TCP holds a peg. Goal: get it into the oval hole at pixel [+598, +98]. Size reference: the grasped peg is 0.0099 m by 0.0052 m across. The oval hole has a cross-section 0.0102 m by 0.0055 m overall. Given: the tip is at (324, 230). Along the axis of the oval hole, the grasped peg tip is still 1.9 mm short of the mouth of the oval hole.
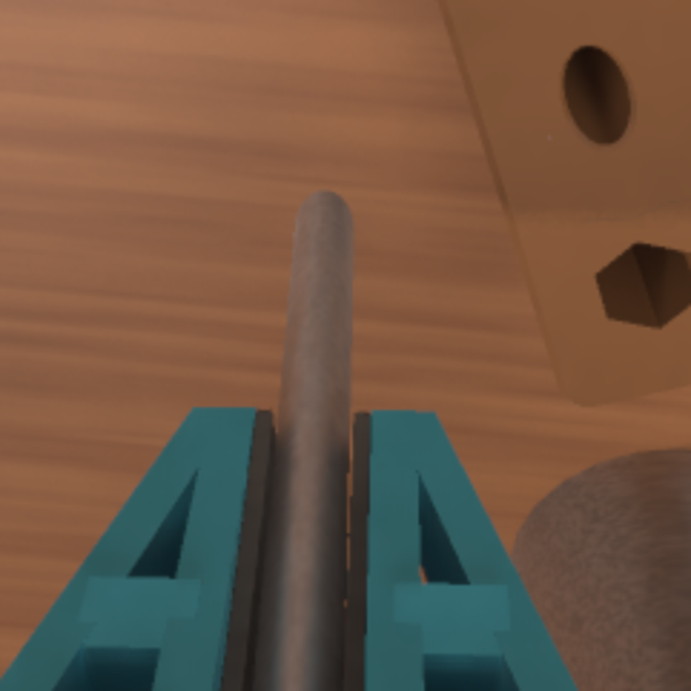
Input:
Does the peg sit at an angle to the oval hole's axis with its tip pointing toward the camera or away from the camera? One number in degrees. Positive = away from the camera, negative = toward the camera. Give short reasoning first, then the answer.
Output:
If it were straight, the peg would be seen about 41° from end-on
It's seen about 51° from end-on
Its rear end leans 51 - 41 = 10° away from the camera, so its tip points toward the camera
Final answer: -10
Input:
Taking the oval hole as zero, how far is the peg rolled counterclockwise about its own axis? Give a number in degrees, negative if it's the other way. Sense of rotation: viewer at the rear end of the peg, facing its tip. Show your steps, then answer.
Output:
Across its tip, its midline runs from (295, 230) to (354, 230)
Matched to the oval hole, that would run from (297, 236) to (352, 224)
So it's rolled about 17° clockwise
Final answer: -17
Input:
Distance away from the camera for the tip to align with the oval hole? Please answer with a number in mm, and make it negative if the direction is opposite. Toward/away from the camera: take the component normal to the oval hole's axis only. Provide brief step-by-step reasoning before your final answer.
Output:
Tip at (324, 230), oval hole at (598, 98)
Gap along the axis ≈ 1.9 mm
Pushed straight in, it lands at (326, 215)
Its miss has a component of 90.2 px away from the camera
Scale that way ≈ 9.67 px/mm
Offset = 90.2 / 9.67 = 9.3 mm
Final answer: -9.3
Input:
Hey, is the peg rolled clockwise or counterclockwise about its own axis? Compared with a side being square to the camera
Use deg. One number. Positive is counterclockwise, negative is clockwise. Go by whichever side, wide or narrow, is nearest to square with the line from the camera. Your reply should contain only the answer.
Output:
3
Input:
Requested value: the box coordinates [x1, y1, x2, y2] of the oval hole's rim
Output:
[564, 48, 631, 148]
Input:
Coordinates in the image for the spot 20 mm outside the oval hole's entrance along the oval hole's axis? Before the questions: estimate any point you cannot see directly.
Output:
(666, 279)
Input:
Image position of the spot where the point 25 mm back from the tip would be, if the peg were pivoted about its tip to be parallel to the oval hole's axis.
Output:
(295, 526)
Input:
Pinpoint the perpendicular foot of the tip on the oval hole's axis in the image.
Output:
(603, 112)
